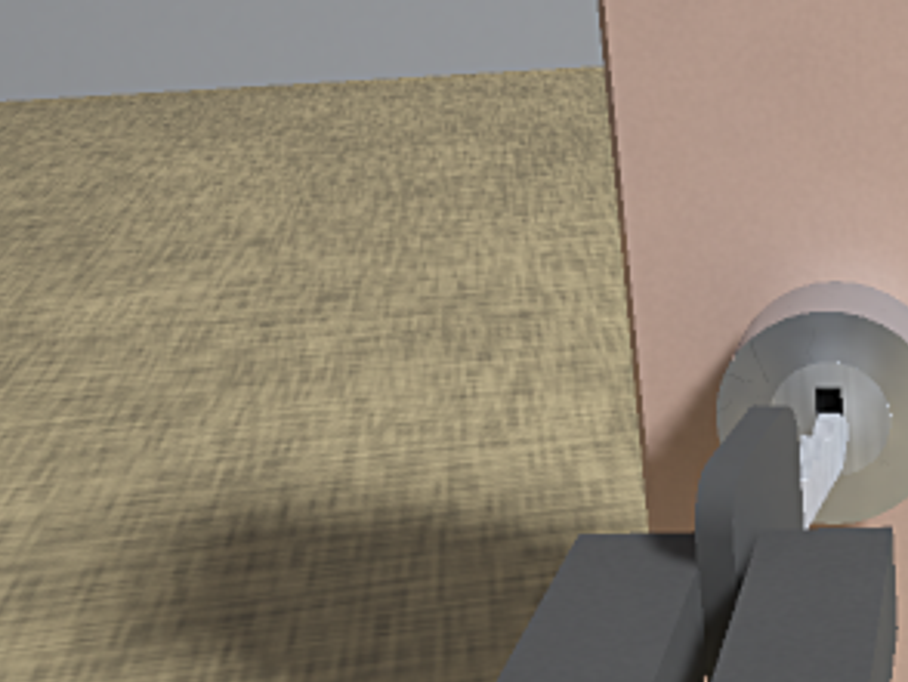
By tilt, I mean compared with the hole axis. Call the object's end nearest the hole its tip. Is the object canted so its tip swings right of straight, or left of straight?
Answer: Right

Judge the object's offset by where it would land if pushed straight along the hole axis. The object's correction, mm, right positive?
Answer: -0.9 mm

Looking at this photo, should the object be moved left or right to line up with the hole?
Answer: It should be moved left.

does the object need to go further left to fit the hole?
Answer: yes
